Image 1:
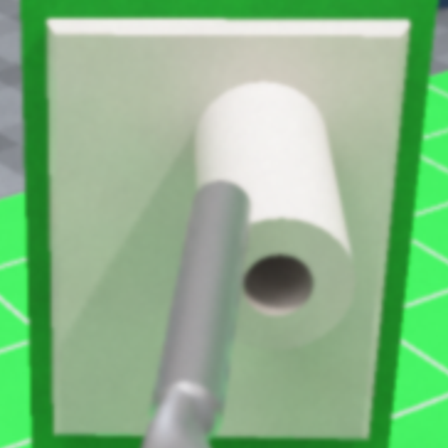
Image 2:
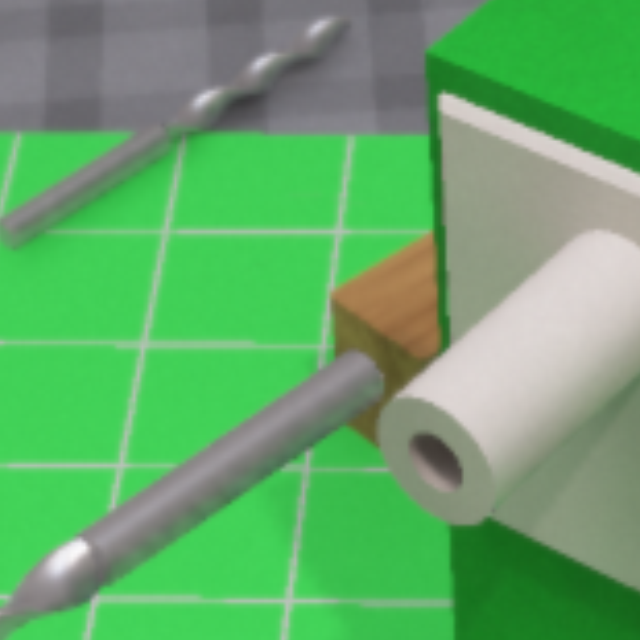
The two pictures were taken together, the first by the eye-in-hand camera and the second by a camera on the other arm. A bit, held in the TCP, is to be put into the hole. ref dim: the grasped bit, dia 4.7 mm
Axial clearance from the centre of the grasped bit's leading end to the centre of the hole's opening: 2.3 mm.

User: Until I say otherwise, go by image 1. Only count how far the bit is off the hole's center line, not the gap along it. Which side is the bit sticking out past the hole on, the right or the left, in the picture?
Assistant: left

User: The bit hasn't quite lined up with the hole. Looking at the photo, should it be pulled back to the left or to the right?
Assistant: It should be pulled back to the right.

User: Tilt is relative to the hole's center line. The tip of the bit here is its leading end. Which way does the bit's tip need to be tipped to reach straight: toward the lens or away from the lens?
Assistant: Toward the lens, by 2°.

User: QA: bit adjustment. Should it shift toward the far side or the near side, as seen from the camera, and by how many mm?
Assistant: Far side, 9.0 mm

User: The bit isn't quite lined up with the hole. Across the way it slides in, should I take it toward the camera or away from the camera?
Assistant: away

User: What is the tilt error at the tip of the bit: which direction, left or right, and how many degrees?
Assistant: Right, 6°
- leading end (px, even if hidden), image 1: (222, 204)
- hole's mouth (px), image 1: (278, 284)
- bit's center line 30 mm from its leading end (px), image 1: (186, 414)
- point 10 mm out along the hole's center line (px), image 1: (286, 350)
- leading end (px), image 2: (366, 373)
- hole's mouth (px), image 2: (435, 462)
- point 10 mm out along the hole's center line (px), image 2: (361, 529)
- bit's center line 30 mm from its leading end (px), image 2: (92, 561)
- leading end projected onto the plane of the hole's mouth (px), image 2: (383, 358)
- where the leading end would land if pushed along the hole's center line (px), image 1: (221, 191)

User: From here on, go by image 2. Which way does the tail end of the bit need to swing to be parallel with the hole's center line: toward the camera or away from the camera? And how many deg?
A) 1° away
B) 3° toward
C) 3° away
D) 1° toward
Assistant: B

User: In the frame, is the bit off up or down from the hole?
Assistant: up

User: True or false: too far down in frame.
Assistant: False
